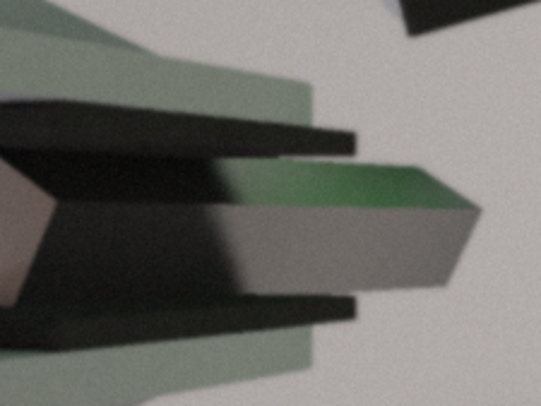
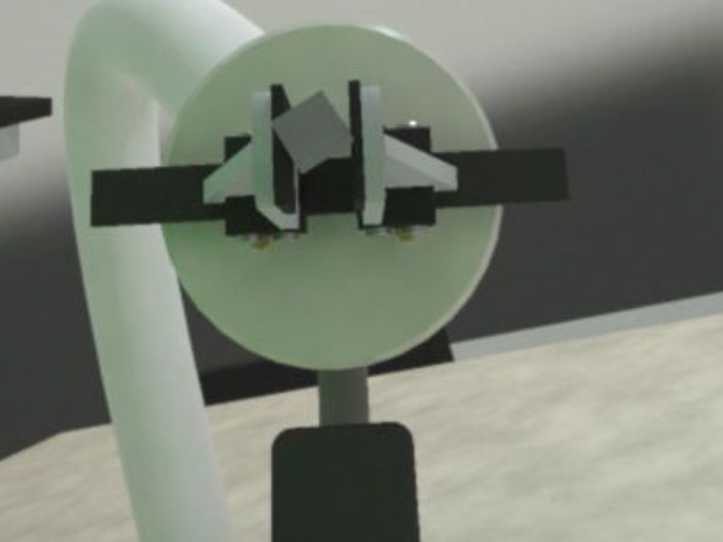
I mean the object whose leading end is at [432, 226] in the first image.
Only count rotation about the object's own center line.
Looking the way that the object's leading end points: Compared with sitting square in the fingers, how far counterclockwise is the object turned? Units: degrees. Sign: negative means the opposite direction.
-29
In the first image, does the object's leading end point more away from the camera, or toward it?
away
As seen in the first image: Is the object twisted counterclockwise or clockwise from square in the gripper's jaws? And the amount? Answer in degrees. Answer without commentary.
clockwise, 29 degrees
